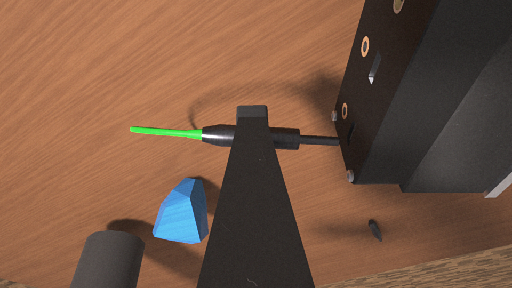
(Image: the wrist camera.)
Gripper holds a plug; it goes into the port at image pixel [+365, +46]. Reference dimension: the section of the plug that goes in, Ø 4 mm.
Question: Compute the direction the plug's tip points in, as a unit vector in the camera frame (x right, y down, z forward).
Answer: [1.00, 0.05, 0.08]
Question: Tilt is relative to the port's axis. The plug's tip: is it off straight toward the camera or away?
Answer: Away, by 2°.
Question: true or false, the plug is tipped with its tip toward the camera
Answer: false
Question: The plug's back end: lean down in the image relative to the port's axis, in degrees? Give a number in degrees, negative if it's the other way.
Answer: -3
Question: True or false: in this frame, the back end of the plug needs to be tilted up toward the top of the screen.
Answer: False
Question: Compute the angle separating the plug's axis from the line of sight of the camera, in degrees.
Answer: 71
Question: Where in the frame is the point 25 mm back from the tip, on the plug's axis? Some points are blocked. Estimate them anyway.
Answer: [281, 138]
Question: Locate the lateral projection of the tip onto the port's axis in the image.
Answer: [339, 46]
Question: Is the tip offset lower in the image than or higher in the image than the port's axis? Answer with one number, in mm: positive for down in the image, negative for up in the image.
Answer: 40.4
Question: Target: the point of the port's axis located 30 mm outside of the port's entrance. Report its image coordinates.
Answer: [295, 45]
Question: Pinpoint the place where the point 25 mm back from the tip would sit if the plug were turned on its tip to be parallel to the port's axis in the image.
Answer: [281, 141]
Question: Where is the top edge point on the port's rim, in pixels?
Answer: [365, 40]
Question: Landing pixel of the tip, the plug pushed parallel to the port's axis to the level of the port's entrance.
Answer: [364, 141]
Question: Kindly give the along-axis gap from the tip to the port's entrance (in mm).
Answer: 11.2
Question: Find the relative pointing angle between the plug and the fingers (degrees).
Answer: 90
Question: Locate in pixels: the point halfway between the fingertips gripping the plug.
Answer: [252, 129]
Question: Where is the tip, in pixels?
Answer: [339, 141]
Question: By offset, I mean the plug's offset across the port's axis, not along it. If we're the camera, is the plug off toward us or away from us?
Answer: toward us
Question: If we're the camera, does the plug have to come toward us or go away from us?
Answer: away from us
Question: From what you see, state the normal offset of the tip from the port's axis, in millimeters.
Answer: 40.9
